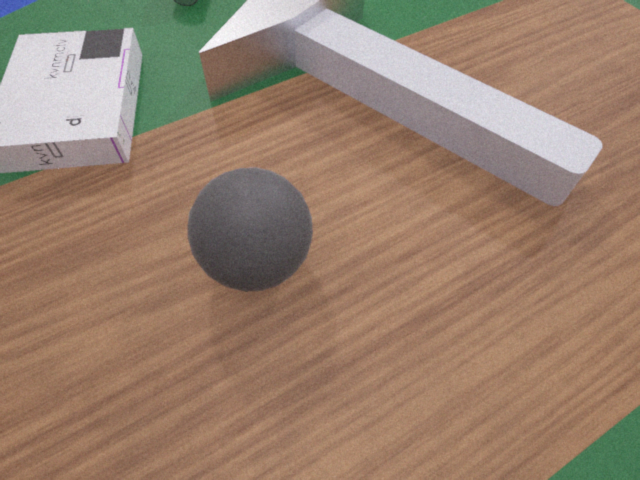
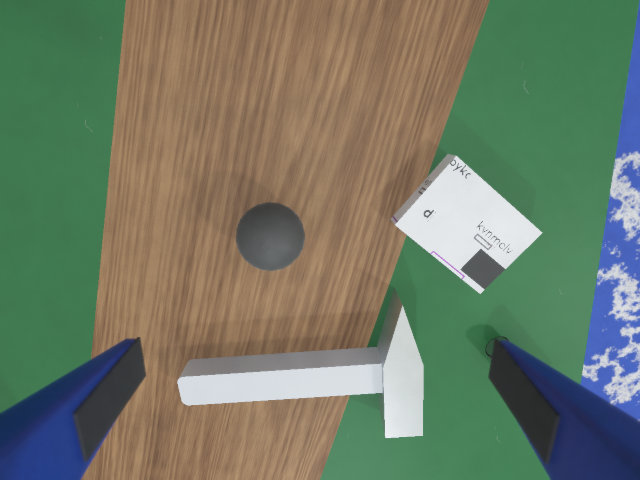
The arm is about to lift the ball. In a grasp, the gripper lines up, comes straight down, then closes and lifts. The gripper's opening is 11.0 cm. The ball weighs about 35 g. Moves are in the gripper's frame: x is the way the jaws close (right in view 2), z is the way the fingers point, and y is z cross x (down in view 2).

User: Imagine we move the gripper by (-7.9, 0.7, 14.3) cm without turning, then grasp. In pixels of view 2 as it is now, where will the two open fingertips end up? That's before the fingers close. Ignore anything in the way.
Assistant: (123, 239) and (283, 240)

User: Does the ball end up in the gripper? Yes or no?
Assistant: No
